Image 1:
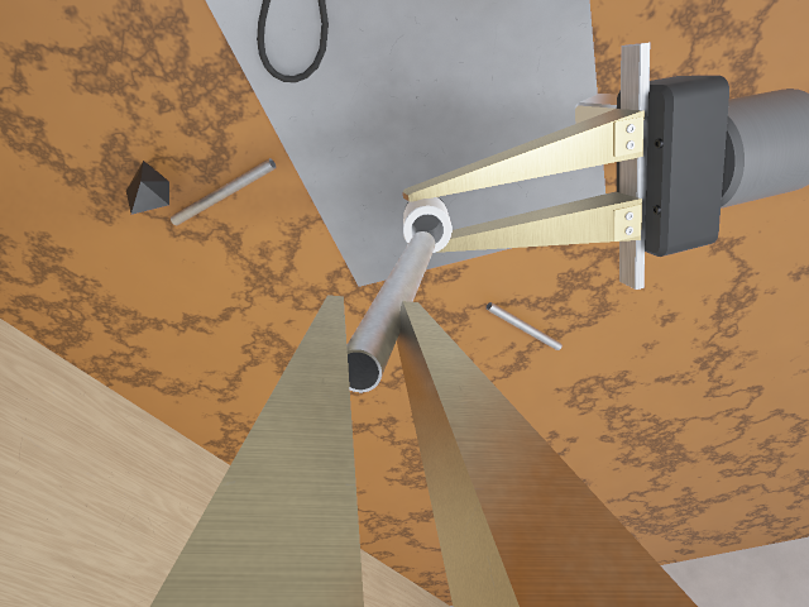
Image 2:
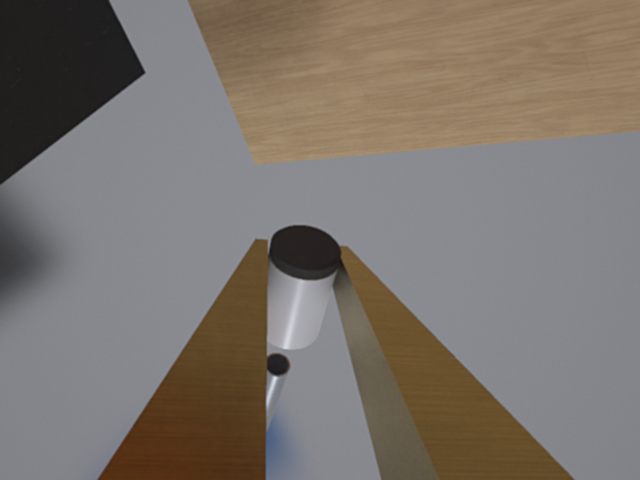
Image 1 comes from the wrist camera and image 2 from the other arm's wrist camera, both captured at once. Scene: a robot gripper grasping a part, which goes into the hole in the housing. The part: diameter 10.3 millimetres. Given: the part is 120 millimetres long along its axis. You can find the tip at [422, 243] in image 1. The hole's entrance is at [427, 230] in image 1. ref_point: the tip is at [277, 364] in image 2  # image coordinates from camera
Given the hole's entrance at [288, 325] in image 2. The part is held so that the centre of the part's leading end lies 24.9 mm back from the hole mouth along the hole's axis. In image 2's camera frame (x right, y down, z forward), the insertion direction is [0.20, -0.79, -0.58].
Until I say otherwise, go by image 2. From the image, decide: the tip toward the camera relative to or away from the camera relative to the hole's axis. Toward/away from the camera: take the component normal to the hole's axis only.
away

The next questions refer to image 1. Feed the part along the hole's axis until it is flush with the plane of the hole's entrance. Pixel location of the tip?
[421, 230]

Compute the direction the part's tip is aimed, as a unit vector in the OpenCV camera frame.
[0.15, -0.33, 0.93]

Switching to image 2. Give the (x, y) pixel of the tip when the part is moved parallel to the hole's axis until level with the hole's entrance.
[287, 319]

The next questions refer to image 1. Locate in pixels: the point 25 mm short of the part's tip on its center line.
[414, 259]

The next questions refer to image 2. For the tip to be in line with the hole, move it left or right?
right

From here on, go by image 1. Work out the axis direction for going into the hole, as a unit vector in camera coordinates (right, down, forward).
[0.01, -0.34, 0.94]

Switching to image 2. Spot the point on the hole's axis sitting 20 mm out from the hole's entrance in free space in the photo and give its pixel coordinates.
[279, 362]

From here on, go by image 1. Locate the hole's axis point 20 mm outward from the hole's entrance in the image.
[428, 240]

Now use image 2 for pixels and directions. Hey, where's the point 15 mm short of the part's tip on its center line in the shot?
[270, 383]

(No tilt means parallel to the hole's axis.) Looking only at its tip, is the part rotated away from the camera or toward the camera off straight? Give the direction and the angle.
Toward the camera, 7°

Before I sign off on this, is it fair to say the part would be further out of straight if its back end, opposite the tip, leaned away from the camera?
Yes

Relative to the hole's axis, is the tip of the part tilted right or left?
right

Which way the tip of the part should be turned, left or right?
It should be turned to the left.
